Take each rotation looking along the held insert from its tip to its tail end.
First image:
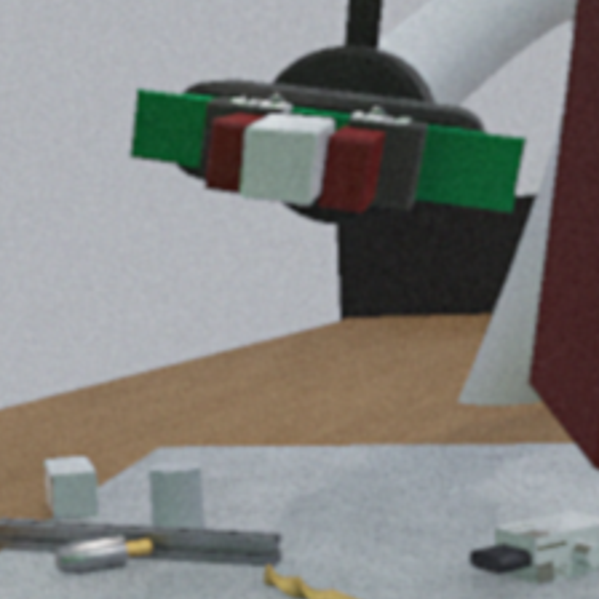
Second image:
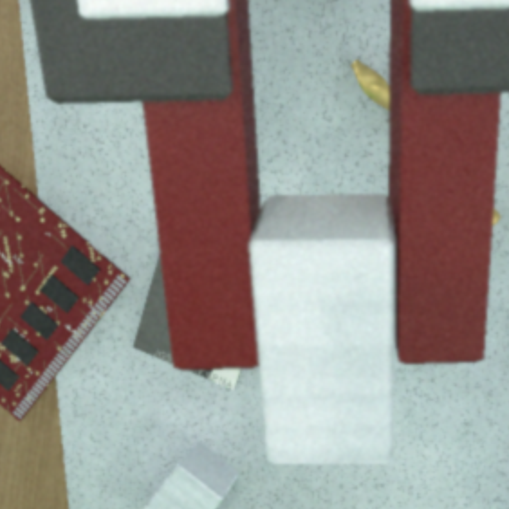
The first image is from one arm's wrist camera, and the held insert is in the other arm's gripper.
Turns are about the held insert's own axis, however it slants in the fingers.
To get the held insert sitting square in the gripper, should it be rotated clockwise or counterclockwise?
clockwise
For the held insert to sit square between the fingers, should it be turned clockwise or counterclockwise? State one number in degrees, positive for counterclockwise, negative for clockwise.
-3
